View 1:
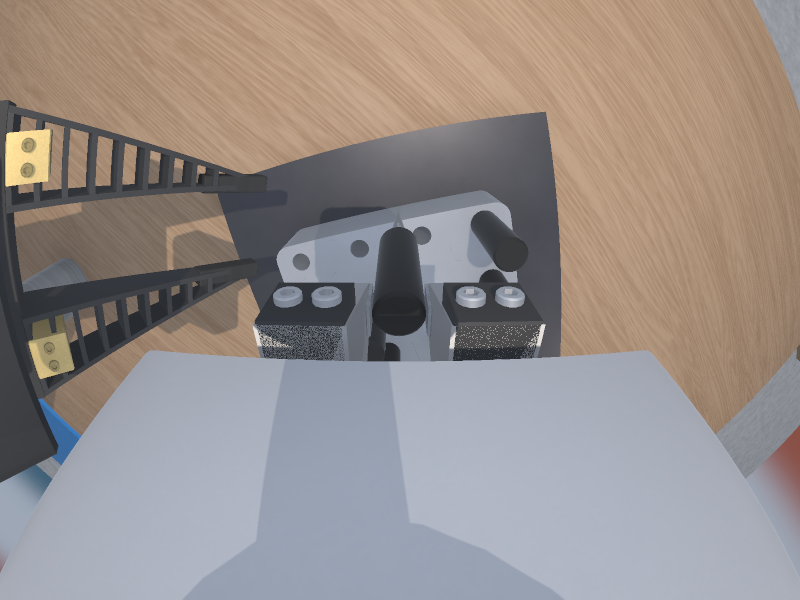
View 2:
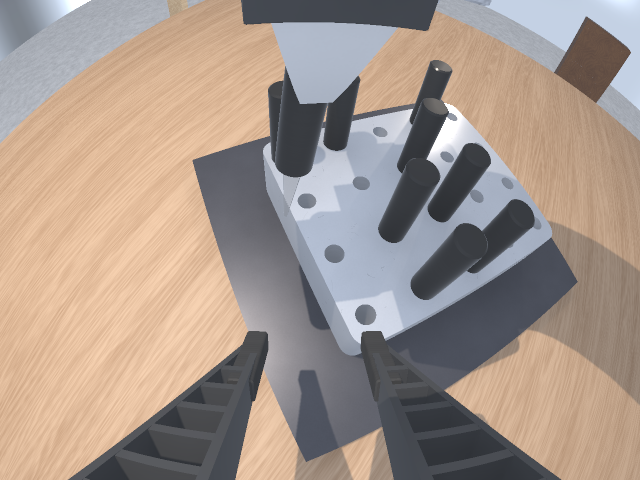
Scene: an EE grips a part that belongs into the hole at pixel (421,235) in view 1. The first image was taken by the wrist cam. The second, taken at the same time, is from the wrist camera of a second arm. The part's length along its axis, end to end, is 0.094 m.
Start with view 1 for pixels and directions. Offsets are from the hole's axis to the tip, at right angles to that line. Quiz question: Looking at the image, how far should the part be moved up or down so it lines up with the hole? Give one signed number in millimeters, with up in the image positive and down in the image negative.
-15 mm

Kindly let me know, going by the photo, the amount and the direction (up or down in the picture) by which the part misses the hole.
Up, 15 mm

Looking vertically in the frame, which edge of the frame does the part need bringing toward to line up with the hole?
The bottom edge

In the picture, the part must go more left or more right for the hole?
More right

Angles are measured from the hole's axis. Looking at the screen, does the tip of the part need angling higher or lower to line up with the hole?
Lower

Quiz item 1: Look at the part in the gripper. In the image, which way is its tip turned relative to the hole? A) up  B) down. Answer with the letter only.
A

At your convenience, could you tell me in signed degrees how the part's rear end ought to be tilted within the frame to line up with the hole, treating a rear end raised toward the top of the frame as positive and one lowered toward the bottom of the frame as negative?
+6°
